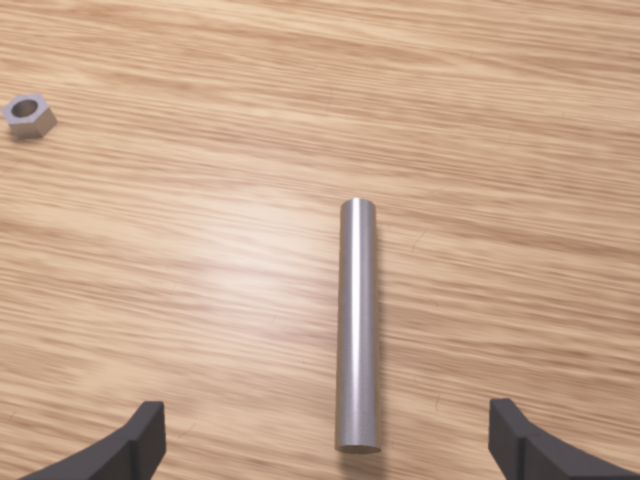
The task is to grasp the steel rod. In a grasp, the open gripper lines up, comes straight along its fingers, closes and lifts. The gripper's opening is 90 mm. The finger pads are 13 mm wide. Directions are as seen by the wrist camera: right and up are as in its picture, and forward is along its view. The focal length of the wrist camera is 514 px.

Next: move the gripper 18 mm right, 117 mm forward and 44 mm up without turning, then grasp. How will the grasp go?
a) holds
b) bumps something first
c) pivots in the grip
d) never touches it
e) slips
a

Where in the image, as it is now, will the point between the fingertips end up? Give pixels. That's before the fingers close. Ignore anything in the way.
(358, 256)

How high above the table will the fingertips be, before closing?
11 mm
